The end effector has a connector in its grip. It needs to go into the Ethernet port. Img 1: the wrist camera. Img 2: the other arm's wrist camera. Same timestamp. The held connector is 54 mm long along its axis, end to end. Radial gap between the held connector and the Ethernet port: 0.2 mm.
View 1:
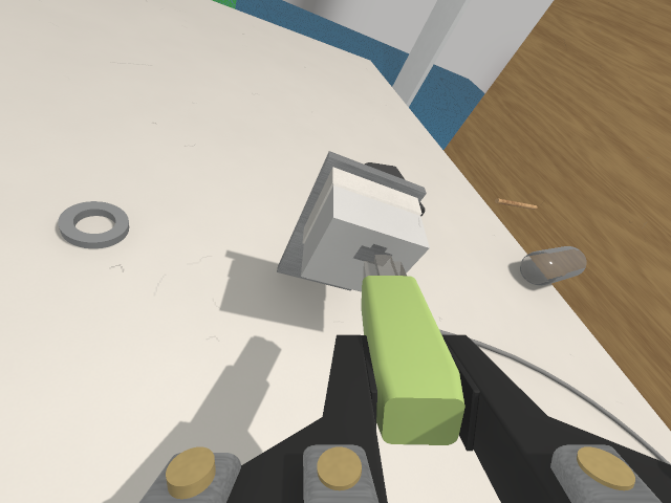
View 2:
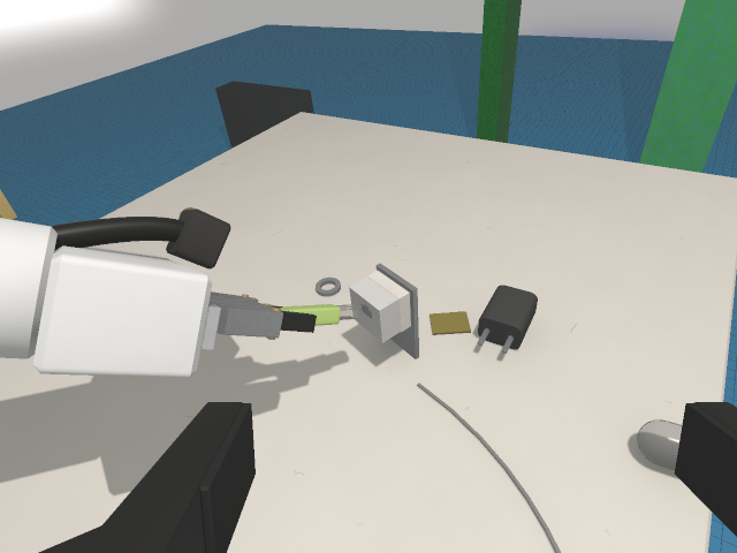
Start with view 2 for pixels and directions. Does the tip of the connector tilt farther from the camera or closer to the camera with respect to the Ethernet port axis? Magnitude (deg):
10 degrees farther
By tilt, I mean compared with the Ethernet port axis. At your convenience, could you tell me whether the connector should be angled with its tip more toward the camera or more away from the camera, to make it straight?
Toward
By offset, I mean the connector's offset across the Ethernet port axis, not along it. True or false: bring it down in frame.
True
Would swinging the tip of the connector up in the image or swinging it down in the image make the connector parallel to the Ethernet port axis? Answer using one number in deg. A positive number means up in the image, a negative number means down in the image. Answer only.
23
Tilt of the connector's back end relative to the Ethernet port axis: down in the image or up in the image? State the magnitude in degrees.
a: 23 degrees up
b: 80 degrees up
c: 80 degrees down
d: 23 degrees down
a
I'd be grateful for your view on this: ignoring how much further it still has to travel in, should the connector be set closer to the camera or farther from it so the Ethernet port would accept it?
farther
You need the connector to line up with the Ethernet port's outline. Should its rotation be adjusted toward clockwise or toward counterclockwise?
It should be adjusted toward clockwise.
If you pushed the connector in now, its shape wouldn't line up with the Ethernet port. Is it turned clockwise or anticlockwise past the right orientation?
It's turned anticlockwise past it.
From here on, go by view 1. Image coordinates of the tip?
(381, 270)
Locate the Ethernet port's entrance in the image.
(372, 256)
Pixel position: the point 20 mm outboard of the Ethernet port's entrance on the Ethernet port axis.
(377, 304)
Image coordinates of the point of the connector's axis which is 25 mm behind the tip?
(393, 315)
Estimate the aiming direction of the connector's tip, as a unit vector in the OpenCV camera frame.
[0.02, -0.38, 0.92]
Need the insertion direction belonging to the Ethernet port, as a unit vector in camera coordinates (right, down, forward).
[0.00, -0.73, 0.68]
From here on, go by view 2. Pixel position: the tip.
(354, 312)
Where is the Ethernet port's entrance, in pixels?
(366, 311)
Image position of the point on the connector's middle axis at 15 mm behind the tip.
(335, 313)
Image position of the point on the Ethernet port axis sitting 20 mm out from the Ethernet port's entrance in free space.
(344, 324)
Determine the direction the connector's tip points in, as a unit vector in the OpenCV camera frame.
[0.86, -0.02, 0.52]
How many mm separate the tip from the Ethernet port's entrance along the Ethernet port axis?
10.3 mm
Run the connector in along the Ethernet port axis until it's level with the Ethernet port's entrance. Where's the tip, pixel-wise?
(365, 306)
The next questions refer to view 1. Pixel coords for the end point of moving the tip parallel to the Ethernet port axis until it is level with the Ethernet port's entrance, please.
(378, 247)
